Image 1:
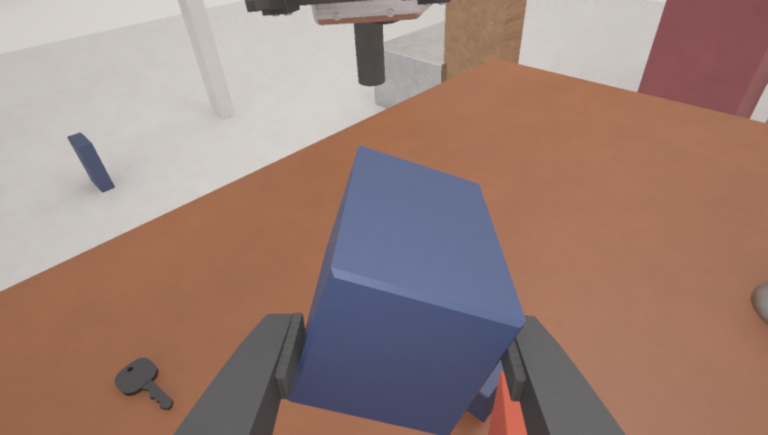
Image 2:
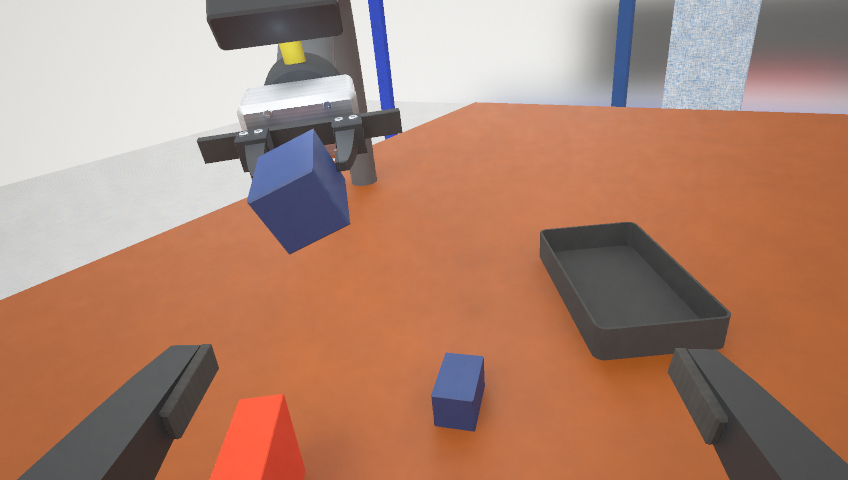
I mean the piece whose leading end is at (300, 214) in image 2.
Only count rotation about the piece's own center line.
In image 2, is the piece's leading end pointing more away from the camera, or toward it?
Toward

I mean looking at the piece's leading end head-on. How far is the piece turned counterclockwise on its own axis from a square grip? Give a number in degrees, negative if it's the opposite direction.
19
